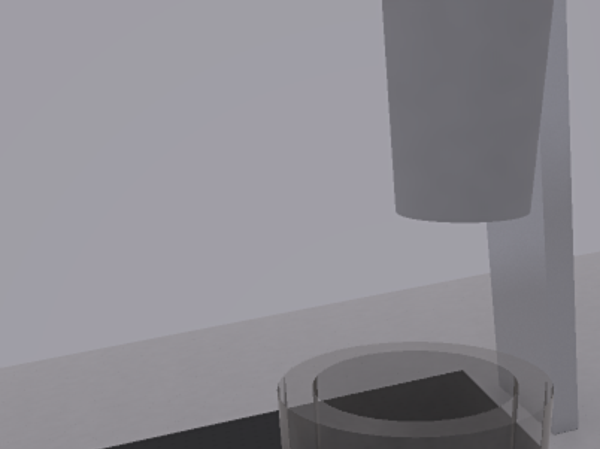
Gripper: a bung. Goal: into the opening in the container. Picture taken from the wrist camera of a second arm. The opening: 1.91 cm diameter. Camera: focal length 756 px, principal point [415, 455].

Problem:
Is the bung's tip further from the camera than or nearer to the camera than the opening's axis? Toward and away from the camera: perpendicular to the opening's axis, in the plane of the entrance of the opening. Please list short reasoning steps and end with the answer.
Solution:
Leading end at [462, 210], opening at [415, 381]
Gap along the axis ≈ 11.6 mm
Pushed straight in, it lands at [460, 305]
Its miss has a component of 74.5 px further from the camera
Scale that way ≈ 2.63 px/mm
Offset = 74.5 / 2.63 = 28.3 mm
=> Further
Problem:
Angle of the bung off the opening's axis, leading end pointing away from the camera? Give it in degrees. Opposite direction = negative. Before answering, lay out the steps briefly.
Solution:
Leading end at [462, 210]
20 mm back along its center line: [466, 19]
If it were straight, that would be at [467, 19]
The difference has a component of 0.5 px nearer to the camera
At about 0.88 px/mm, that's 0.5 / 0.88 = 0.6 mm
Its tail end leans asin(0.6 / 20) = 2° that way, so its leading end points further from the camera
=> 2
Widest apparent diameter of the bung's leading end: 134 px
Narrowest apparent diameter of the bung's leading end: 22 px
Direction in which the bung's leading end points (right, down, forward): [0.01, 0.89, 0.45]
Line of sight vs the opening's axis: 70°
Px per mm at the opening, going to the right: 10.7
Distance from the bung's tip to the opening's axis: 28.7 mm
